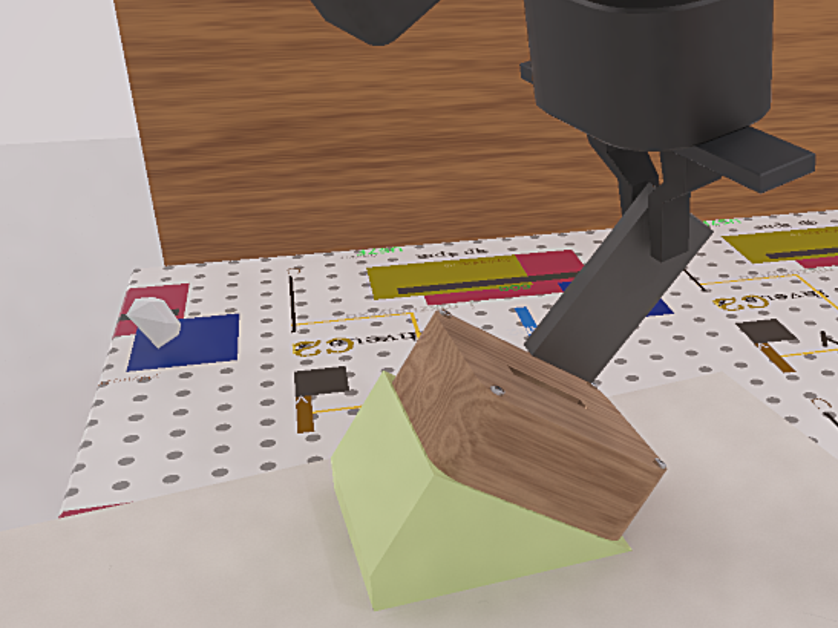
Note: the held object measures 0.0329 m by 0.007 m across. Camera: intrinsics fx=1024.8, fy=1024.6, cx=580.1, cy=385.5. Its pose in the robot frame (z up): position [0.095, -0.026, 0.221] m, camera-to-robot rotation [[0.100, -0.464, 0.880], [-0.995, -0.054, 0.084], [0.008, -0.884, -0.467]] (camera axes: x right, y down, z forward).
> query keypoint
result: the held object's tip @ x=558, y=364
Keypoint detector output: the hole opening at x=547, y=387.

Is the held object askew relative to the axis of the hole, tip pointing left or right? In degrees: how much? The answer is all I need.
left, 6°
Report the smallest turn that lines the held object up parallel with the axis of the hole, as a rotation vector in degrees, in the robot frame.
[-5, 2, 3]
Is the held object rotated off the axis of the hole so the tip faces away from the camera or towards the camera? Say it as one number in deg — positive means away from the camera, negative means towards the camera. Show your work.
If it were straight, the held object would be seen about 79° from end-on
It's seen about 77° from end-on
Its rear end leans 79 - 77 = 2° towards the camera, so its tip points away from the camera
So: 2
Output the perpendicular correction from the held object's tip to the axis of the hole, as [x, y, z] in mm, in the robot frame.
[-2.0, -1.1, 0.0]
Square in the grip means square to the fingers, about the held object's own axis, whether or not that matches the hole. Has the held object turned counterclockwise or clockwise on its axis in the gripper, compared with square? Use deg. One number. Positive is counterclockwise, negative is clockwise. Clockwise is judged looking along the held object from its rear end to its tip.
0
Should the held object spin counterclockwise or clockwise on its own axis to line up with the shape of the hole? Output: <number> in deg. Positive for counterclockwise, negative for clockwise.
-13
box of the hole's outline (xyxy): [506, 364, 587, 408]
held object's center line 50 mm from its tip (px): x=645, y=254
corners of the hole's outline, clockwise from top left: x=506, y=364, x=579, y=399, x=587, y=408, x=513, y=374
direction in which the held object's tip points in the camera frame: [-0.61, 0.76, 0.23]
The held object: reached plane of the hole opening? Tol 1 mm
no
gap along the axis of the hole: 8.5 mm
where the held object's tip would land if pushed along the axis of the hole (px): x=545, y=384
